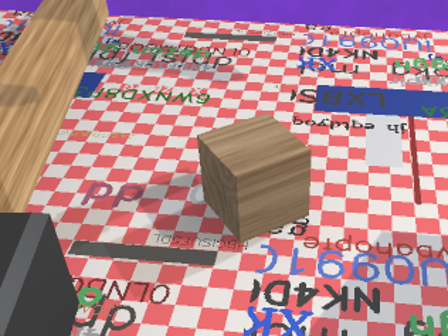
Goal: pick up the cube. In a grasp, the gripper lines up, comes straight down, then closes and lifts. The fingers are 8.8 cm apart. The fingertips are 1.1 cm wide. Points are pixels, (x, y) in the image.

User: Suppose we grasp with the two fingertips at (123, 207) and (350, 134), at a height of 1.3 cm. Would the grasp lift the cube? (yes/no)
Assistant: yes
